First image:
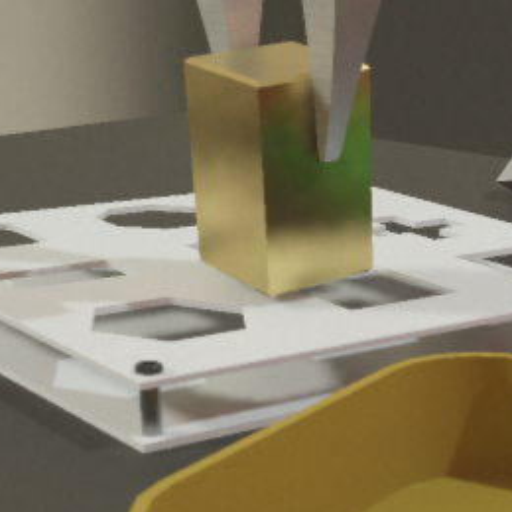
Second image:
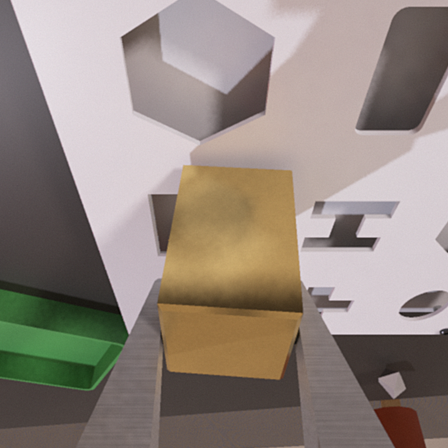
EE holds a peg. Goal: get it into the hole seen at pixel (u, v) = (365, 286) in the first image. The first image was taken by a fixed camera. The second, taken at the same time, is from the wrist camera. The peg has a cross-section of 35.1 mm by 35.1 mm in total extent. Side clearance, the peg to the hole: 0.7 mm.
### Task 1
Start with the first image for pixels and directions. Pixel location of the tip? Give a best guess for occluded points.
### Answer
(286, 268)
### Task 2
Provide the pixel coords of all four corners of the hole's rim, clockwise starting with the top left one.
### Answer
(276, 281), (376, 266), (454, 291), (351, 309)
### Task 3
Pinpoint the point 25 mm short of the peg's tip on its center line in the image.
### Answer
(282, 180)
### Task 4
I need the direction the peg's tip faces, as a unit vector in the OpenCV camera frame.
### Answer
[-0.02, 0.85, 0.53]
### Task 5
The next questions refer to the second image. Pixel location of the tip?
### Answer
(234, 205)
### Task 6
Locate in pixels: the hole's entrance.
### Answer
(201, 228)
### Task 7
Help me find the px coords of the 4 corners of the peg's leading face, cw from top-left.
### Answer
(187, 165), (287, 170), (275, 240), (190, 235)
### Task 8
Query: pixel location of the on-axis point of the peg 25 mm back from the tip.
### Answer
(231, 258)
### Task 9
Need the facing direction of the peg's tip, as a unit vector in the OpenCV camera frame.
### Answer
[0.08, -0.76, 0.64]
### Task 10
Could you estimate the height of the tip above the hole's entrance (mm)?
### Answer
5.2
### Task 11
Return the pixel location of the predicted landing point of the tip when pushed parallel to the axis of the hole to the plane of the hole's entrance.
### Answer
(234, 195)
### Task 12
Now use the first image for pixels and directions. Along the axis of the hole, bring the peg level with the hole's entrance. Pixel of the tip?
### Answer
(286, 286)
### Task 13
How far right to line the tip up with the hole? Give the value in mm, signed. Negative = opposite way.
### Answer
22.3
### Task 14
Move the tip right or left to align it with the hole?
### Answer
Right
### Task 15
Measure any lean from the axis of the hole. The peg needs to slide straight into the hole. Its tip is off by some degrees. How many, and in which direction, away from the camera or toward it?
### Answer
7 degrees, away from the camera.
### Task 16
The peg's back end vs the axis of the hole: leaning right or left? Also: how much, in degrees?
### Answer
2° left
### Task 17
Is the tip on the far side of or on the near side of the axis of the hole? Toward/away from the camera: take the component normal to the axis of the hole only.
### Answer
Near side
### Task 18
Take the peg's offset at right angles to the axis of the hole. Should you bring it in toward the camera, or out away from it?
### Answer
Out away from it
